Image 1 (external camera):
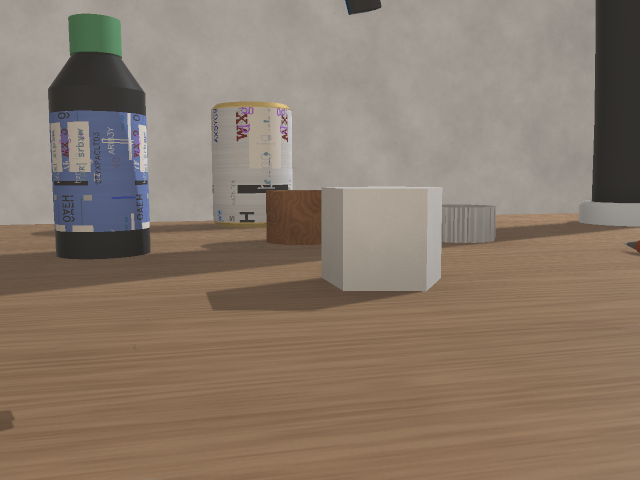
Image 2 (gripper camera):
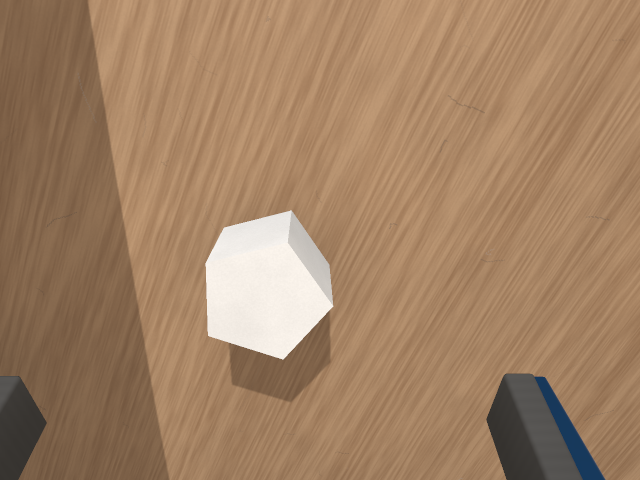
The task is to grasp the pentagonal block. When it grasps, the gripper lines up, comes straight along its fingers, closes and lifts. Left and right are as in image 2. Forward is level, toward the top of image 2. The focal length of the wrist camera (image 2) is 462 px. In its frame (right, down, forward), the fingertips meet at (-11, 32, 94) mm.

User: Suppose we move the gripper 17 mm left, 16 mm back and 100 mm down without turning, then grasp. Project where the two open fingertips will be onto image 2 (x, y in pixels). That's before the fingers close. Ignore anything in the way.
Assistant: (137, 266) and (360, 266)

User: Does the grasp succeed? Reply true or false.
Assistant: true

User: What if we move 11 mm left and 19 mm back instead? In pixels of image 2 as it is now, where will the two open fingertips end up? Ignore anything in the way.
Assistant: (3, 473) and (431, 469)

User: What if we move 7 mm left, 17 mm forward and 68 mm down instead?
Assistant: (119, 216) and (404, 217)

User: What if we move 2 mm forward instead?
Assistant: (33, 392) and (494, 390)
